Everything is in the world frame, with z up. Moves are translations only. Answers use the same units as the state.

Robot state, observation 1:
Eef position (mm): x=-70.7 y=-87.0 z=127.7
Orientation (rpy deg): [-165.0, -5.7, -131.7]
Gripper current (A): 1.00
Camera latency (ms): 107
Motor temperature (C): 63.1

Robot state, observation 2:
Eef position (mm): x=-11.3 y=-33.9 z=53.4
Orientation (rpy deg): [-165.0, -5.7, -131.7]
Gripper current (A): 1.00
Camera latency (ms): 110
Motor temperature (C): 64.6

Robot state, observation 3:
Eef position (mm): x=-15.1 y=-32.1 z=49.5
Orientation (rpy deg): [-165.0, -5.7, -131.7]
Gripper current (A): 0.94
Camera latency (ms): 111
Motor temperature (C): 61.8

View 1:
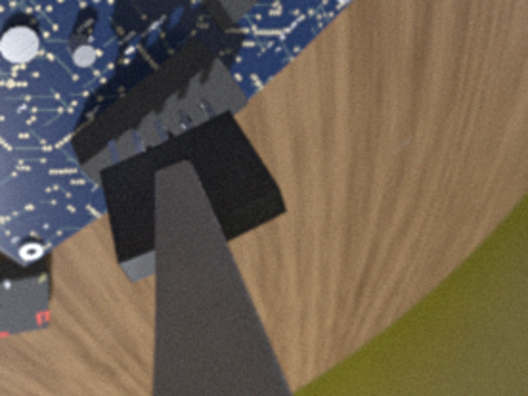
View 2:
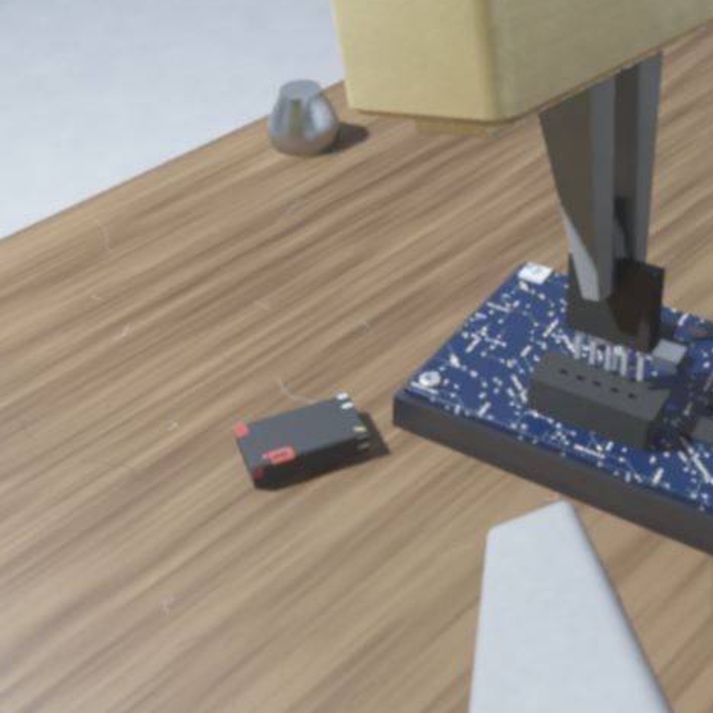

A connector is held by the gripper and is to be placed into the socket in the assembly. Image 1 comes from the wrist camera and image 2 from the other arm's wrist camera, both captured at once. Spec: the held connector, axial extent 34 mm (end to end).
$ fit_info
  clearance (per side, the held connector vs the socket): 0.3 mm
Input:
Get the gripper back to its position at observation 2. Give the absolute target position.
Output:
x=-11.3 y=-33.9 z=53.4
